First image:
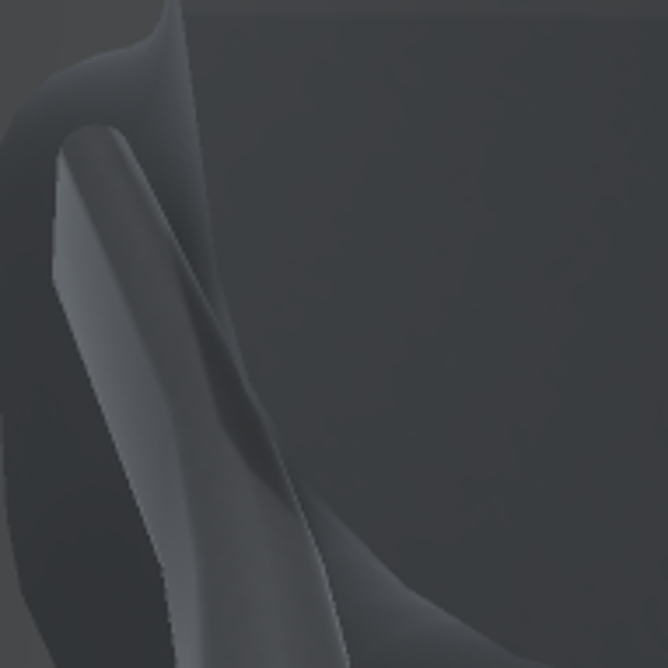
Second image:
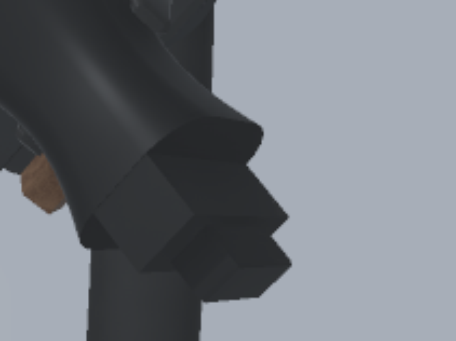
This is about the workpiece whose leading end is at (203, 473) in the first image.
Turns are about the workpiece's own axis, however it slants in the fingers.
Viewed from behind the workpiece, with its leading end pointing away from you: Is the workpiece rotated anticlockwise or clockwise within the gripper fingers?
clockwise

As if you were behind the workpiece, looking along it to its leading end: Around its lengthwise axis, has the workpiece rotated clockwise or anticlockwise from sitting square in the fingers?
clockwise

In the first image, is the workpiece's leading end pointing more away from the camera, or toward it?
away
